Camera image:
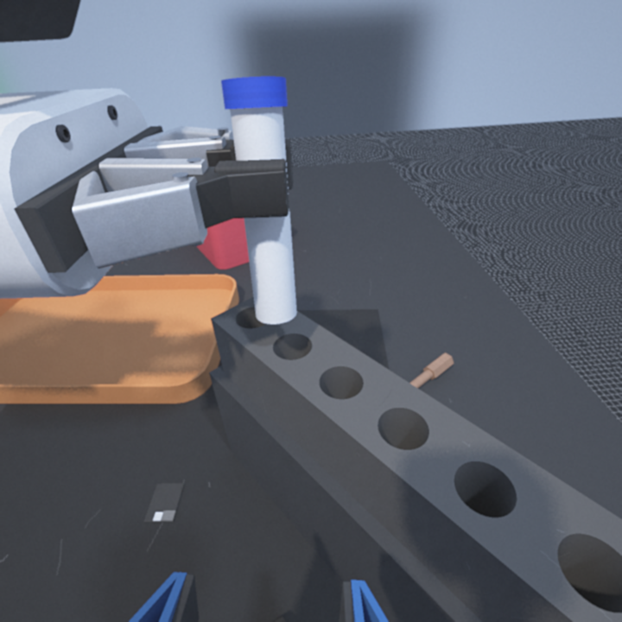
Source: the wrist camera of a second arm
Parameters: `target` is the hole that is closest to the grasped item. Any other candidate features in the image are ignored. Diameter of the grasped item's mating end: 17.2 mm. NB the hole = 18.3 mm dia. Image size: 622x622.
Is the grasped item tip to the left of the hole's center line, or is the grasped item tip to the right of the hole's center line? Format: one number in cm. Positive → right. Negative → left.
-0.56

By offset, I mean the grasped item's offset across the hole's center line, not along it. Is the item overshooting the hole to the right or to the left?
left
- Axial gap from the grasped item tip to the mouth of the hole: 1.92 cm
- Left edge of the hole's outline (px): (272, 348)
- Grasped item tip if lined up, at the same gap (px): (289, 313)
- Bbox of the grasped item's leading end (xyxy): [258, 307, 294, 324]

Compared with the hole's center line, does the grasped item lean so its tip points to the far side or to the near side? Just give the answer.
Near side
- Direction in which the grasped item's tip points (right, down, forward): [0.04, 0.88, 0.47]
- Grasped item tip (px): (276, 315)
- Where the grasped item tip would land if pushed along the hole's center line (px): (280, 349)
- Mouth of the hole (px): (292, 346)

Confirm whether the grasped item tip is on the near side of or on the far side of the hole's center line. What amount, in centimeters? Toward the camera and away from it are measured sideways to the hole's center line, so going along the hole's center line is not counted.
Near side, 0.11 cm
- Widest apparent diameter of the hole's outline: 40 px
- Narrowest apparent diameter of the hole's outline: 26 px
